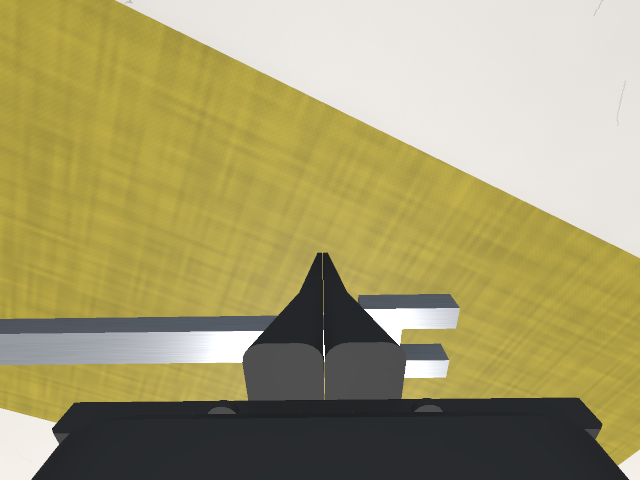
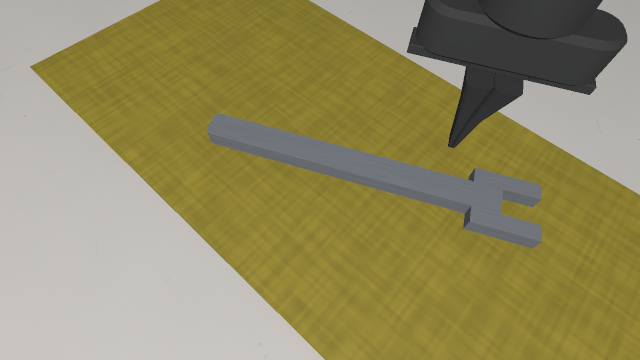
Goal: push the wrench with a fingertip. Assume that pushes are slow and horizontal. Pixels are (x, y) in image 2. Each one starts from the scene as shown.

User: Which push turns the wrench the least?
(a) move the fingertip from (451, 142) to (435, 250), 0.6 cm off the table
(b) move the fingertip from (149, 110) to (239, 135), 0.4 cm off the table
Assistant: (b)

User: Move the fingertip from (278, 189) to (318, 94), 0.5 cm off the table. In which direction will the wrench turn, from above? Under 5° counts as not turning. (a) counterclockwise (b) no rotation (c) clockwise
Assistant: c

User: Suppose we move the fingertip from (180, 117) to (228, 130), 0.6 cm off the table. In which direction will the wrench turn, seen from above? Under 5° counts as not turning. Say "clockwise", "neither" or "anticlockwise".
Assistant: neither

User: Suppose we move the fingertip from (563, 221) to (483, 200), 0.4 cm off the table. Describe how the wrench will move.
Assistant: It slides along with almost no turn.

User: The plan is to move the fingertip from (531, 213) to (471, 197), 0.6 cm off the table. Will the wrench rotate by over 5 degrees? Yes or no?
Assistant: No

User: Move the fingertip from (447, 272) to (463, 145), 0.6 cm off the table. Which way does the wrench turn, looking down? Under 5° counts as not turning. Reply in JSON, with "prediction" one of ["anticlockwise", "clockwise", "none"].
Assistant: {"prediction": "anticlockwise"}

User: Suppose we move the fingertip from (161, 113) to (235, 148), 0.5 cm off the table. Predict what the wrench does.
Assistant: It slides along with almost no turn.

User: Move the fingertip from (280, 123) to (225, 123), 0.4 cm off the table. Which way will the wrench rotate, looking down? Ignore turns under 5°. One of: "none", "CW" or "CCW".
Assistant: none

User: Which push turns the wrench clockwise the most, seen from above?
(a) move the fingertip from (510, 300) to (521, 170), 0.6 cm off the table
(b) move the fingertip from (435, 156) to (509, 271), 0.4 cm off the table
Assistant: (b)

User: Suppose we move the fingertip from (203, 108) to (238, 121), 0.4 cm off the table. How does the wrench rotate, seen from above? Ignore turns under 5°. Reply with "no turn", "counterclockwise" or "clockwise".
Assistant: no turn

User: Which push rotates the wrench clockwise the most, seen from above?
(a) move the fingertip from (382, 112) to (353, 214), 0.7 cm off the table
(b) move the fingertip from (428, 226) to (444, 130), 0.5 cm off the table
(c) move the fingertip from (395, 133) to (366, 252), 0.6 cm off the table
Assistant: (c)
